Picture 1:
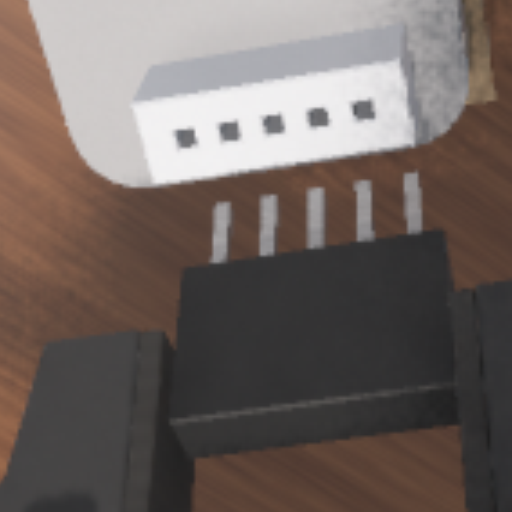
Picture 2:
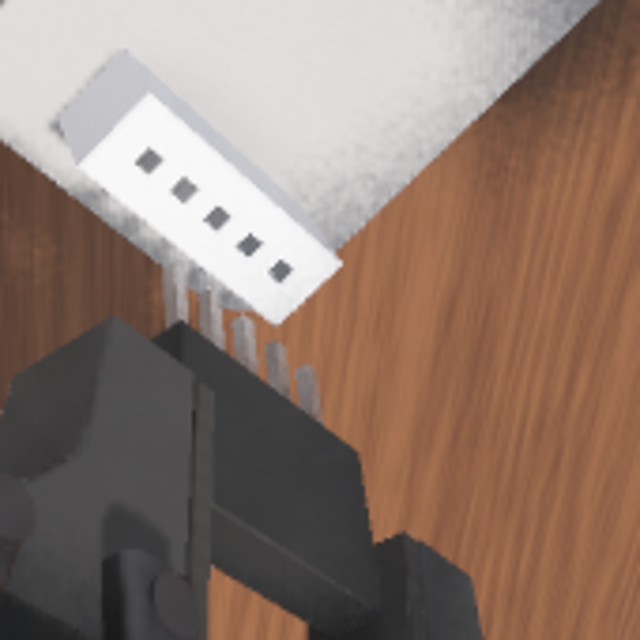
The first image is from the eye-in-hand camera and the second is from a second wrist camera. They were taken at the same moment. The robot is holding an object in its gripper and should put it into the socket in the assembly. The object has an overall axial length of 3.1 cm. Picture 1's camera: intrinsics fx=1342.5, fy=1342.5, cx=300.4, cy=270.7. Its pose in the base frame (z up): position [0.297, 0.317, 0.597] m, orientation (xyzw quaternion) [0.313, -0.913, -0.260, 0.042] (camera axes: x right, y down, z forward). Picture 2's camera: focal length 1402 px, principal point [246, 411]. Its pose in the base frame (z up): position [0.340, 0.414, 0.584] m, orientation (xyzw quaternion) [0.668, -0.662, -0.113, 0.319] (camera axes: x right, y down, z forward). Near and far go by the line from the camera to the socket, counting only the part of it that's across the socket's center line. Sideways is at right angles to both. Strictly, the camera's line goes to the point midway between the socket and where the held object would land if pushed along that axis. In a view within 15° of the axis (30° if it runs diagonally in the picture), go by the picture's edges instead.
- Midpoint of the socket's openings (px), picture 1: [273, 125]
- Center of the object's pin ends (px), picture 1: [317, 193]
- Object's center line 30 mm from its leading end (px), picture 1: [317, 418]
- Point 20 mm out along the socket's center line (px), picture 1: [252, 208]
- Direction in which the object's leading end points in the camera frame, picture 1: [0.01, -0.72, 0.69]
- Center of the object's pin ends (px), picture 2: [242, 321]
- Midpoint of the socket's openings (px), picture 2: [218, 219]
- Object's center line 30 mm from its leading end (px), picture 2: [267, 566]
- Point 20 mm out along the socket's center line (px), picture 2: [273, 321]
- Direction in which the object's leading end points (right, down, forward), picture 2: [-0.07, -0.75, 0.66]
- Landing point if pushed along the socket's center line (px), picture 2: [218, 274]
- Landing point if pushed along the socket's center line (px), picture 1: [323, 155]
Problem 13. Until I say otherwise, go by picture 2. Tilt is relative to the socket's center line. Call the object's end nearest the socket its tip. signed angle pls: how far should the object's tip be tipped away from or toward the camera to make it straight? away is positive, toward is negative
+7°
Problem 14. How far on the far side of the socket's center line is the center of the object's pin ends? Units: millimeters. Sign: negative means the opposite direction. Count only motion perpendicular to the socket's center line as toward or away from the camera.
6.0
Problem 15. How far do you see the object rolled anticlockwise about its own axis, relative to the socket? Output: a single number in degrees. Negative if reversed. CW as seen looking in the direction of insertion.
0
